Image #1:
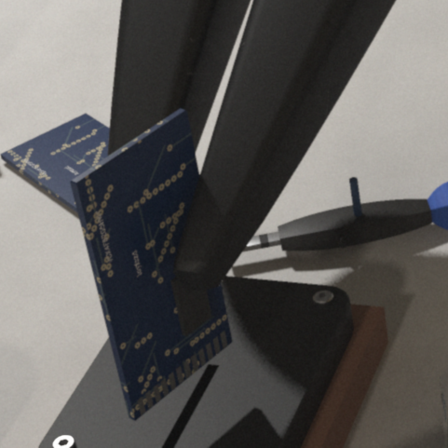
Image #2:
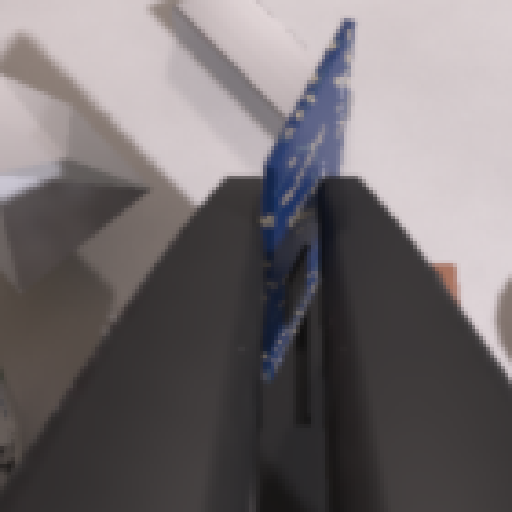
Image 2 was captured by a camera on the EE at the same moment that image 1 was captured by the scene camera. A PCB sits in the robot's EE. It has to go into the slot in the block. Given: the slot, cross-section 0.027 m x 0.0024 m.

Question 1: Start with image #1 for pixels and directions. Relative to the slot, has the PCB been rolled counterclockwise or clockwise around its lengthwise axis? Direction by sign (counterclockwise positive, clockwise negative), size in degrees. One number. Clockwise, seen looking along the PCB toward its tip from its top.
-22.3

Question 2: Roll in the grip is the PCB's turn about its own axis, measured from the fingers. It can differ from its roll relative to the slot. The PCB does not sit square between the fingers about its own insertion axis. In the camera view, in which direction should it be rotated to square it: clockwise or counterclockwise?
Counterclockwise

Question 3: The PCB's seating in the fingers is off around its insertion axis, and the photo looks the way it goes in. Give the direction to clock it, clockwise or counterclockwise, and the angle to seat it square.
counterclockwise, 22.3°

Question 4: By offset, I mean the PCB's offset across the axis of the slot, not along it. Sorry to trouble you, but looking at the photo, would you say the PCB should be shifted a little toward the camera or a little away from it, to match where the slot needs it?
away

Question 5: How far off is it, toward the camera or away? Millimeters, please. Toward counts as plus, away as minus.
+1.9 mm
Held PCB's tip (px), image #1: [182, 379]
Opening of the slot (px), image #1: [188, 410]
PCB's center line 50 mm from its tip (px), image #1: [132, 155]
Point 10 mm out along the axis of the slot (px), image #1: [179, 370]
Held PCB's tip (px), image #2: [297, 314]
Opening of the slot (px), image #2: [302, 350]
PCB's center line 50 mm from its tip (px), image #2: [311, 101]
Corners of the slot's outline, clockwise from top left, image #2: [294, 282], [308, 282], [310, 425], [294, 425]
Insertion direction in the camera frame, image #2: [-0.03, 0.59, 0.81]
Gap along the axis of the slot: 9.1 mm
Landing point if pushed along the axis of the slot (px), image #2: [295, 342]
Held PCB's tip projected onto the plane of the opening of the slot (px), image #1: [190, 416]
